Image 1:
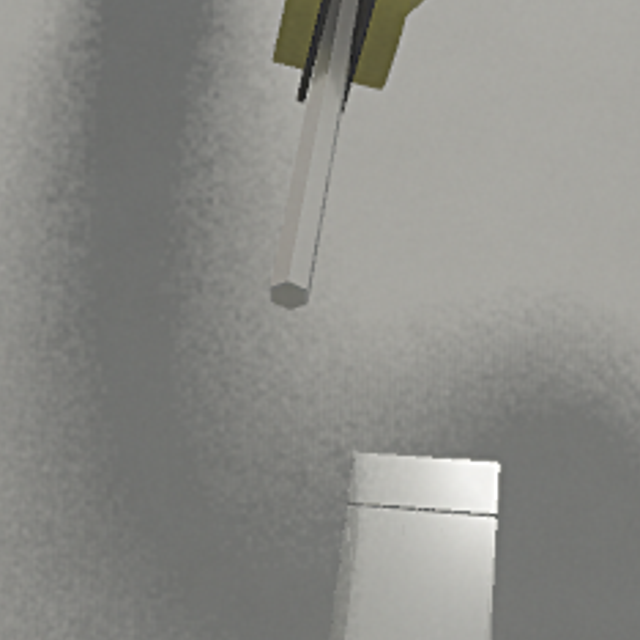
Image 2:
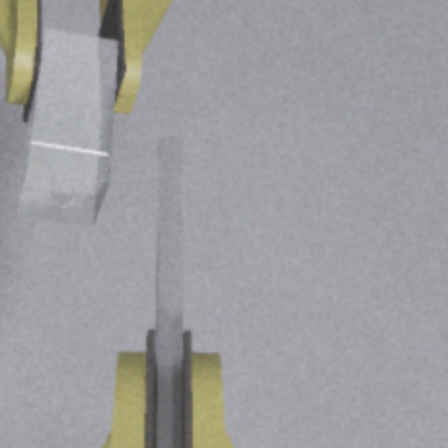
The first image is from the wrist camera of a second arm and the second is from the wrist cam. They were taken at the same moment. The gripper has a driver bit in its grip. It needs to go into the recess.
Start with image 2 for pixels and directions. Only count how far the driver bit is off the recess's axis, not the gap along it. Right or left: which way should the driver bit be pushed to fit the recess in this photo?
It should be pushed to the left.
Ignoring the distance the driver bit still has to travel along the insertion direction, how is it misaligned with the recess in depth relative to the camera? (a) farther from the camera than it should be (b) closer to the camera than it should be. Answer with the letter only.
b
